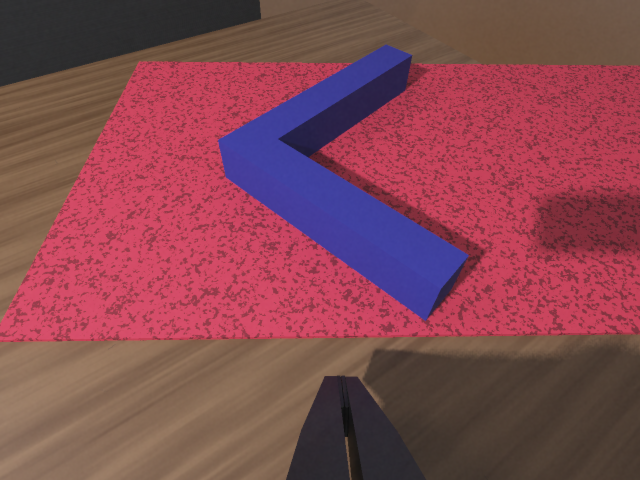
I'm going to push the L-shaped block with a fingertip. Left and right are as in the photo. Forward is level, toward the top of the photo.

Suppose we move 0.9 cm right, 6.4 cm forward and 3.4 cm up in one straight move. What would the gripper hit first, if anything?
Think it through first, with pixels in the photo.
Path of the gripper's tip: (340, 388) to (362, 201)
Height above the table: 2.4 cm to 5.8 cm
Nothing is in the way.
Answer: Nothing

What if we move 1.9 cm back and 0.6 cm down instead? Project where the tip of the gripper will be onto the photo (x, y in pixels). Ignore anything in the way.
(340, 447)

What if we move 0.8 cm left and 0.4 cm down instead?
(319, 392)

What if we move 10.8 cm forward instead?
(334, 187)
